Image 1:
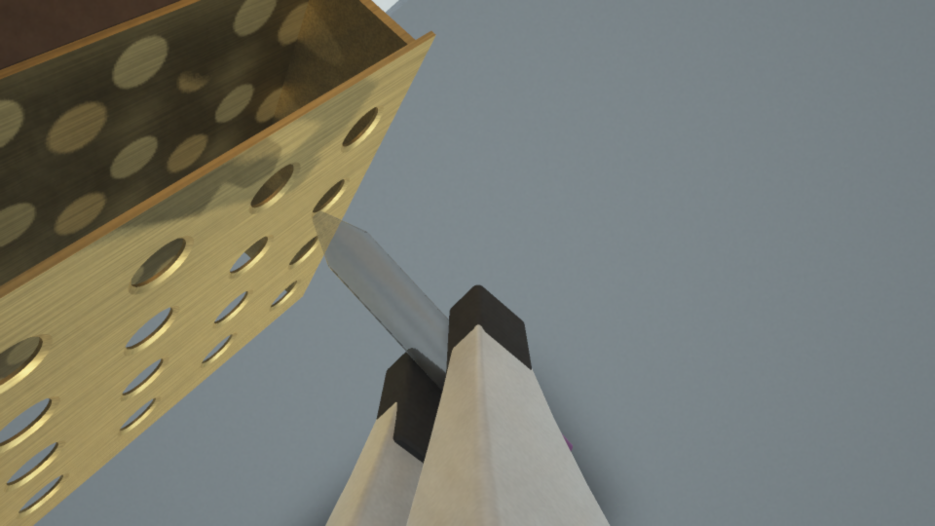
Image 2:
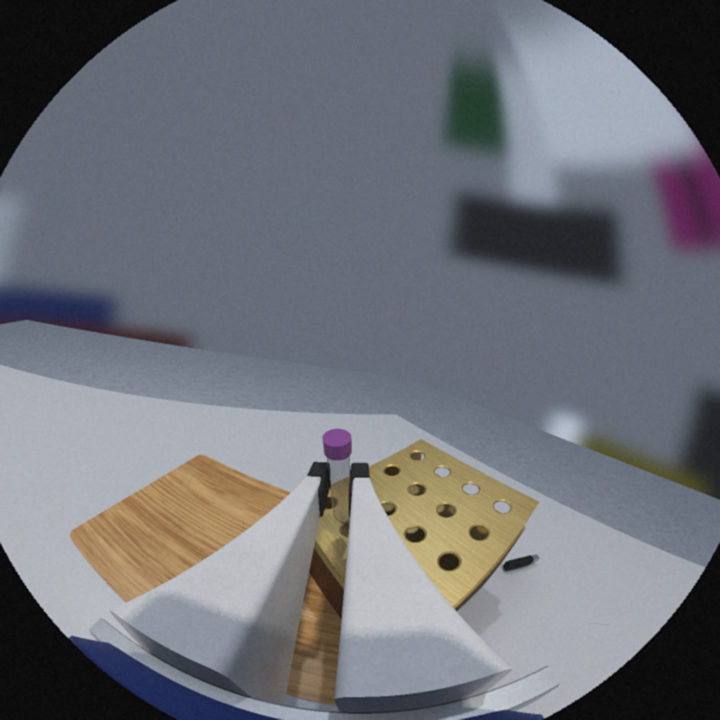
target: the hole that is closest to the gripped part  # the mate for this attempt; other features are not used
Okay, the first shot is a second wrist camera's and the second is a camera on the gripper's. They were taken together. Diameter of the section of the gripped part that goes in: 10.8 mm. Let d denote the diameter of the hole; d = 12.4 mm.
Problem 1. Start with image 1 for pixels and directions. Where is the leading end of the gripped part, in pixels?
(317, 215)
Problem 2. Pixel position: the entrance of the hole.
(275, 188)
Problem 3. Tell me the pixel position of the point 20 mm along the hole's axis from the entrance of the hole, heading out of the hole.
(343, 251)
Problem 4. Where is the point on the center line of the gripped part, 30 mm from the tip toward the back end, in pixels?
(414, 321)
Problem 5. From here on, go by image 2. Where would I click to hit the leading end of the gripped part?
(343, 522)
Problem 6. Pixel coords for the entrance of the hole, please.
(350, 528)
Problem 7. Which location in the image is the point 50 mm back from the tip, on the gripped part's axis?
(339, 468)
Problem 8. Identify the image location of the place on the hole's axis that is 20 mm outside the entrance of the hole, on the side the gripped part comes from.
(347, 510)
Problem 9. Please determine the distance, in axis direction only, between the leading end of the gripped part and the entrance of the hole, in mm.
11.5 mm
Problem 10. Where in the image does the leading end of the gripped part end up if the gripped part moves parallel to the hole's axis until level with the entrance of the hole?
(345, 532)
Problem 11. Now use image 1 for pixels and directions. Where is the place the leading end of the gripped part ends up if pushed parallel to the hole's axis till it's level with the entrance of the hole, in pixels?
(276, 178)
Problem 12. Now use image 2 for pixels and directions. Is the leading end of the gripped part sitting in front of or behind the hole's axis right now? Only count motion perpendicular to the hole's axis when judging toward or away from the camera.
In front
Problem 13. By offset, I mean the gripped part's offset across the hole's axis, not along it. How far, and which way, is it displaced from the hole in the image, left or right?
3.6 mm left
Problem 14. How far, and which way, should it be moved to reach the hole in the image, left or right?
3.6 mm right
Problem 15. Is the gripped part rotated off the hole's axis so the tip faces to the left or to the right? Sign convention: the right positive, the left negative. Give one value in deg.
-3
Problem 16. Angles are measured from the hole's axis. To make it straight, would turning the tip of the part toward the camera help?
Yes
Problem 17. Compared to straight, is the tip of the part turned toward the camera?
No
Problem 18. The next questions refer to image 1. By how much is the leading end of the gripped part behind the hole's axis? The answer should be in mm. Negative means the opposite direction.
-4.0
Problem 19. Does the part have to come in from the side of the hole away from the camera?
No
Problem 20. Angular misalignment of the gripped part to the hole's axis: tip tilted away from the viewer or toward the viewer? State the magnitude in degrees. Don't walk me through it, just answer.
Away, 2°
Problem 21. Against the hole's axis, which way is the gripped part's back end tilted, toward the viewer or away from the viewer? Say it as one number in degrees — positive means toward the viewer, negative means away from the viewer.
2
